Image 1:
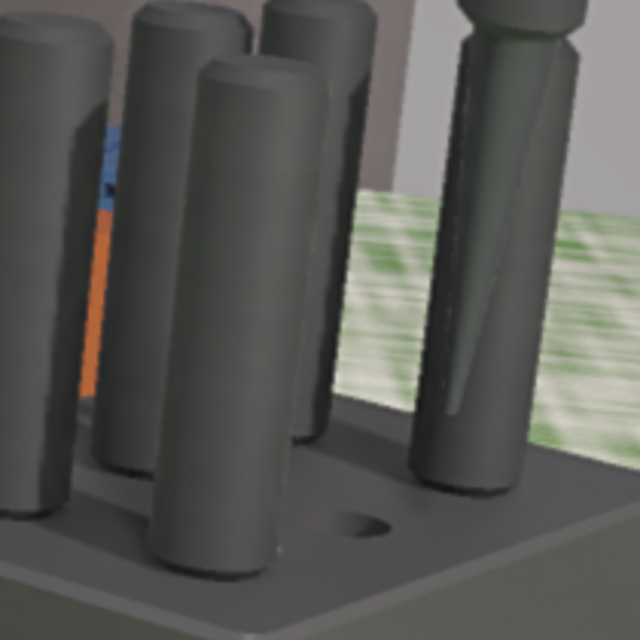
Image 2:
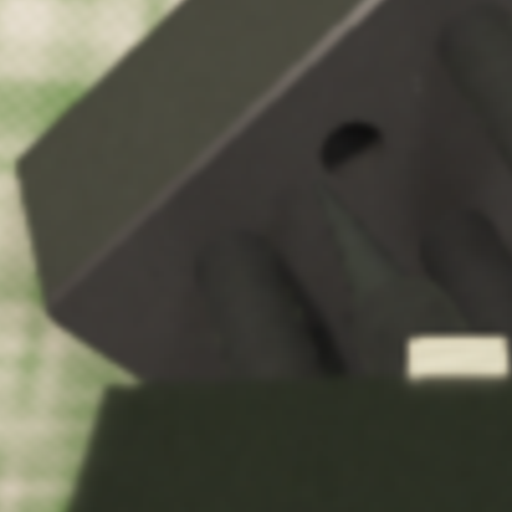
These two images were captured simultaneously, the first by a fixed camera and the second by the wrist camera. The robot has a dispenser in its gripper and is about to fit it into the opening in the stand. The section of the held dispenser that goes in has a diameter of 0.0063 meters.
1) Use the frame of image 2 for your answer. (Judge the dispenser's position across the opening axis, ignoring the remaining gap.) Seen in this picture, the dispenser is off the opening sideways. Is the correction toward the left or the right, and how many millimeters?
Toward the right, 5 mm
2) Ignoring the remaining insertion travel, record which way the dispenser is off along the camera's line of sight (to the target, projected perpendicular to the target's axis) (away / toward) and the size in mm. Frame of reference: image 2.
Toward, 5 mm
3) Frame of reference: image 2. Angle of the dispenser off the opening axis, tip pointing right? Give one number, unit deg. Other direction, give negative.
-3
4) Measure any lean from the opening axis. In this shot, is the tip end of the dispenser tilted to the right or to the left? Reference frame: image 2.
It's tilted to the left.
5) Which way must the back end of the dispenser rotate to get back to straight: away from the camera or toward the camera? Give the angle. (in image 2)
Away from the camera, 7°
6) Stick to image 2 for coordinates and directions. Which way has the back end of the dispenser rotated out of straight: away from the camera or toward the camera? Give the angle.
Toward the camera, 7°
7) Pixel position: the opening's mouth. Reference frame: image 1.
(343, 523)
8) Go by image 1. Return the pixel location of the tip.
(448, 411)
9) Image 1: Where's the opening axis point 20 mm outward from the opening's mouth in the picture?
(376, 258)
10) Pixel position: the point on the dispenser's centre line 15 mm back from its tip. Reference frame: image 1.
(483, 217)
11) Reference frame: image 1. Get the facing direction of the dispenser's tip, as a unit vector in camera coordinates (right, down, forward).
[-0.13, 0.91, 0.39]
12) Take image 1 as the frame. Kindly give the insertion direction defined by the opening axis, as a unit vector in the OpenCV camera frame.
[-0.11, 0.96, 0.27]
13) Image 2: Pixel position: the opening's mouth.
(352, 150)
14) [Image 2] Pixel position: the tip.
(318, 184)
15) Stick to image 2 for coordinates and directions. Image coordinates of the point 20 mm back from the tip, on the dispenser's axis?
(371, 272)
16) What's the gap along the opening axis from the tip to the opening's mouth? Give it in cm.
0.9 cm
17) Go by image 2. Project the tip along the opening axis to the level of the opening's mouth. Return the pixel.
(296, 137)
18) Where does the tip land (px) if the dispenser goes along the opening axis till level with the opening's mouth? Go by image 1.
(432, 535)
